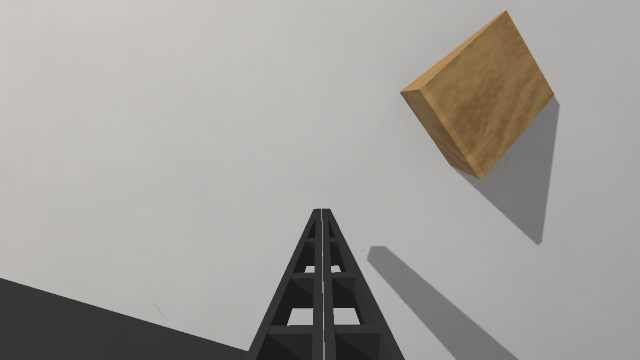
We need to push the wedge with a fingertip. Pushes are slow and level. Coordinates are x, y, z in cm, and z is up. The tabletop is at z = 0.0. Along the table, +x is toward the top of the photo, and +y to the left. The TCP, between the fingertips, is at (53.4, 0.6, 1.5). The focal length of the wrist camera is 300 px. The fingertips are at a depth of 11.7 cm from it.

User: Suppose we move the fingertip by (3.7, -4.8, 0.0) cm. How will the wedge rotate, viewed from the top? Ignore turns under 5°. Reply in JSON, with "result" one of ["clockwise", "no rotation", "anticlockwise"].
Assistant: {"result": "no rotation"}

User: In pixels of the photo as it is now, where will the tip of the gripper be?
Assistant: (455, 122)

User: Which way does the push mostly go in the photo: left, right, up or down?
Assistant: right

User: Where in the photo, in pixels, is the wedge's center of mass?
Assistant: (471, 103)

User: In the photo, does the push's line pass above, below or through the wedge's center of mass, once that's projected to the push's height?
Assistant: Through it

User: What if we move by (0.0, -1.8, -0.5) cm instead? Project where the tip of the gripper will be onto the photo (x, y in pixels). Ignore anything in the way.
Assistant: (367, 215)
